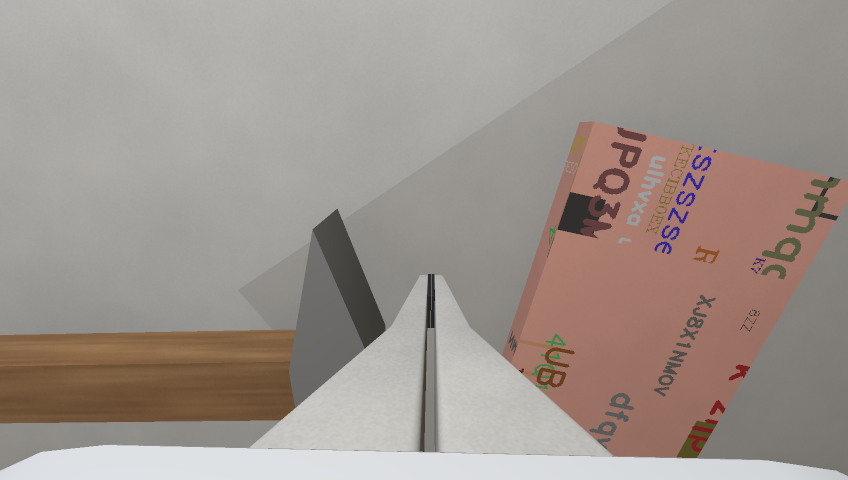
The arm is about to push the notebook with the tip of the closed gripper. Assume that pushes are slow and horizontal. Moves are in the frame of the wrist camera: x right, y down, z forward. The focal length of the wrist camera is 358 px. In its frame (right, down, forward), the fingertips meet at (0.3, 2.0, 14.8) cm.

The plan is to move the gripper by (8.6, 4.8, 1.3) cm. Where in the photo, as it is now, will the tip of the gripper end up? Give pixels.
(621, 392)

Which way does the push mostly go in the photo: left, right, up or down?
right

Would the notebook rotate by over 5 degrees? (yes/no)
yes
